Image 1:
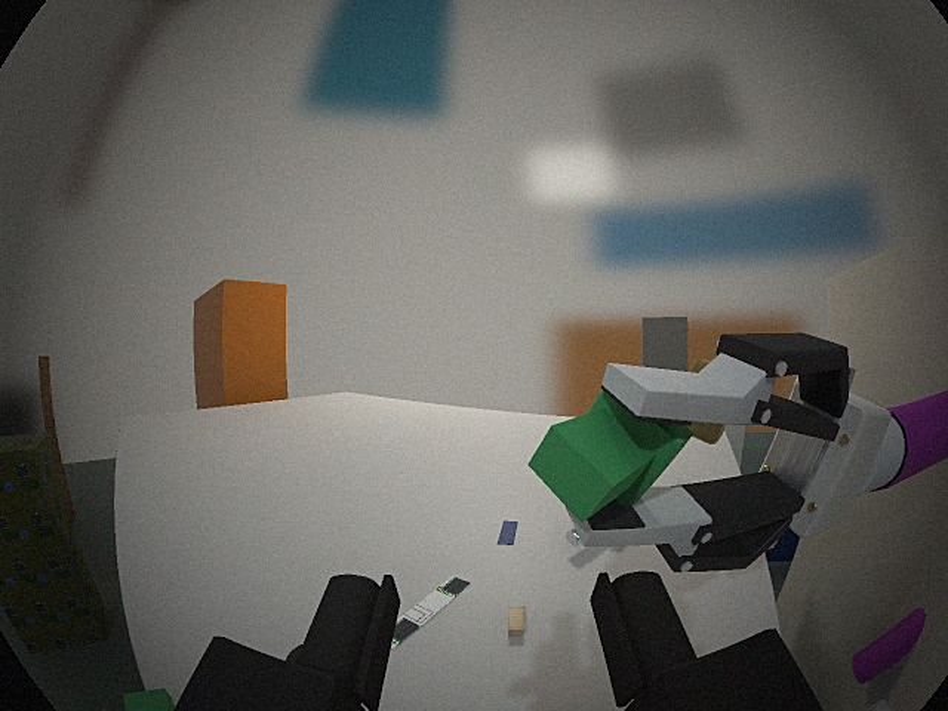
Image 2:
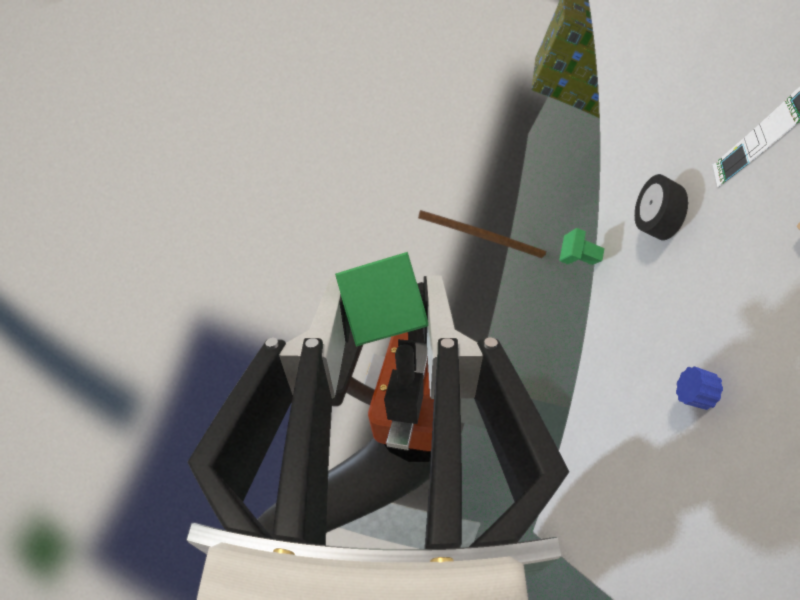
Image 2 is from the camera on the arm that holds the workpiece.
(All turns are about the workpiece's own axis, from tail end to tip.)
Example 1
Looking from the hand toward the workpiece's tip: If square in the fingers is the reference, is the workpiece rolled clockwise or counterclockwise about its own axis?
counterclockwise

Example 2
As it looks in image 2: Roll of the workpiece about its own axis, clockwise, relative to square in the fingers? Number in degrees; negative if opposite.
-16

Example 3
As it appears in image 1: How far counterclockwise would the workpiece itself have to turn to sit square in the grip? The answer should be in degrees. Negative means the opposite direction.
16

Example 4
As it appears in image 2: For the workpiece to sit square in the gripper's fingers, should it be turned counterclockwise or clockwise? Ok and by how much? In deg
clockwise, 16°
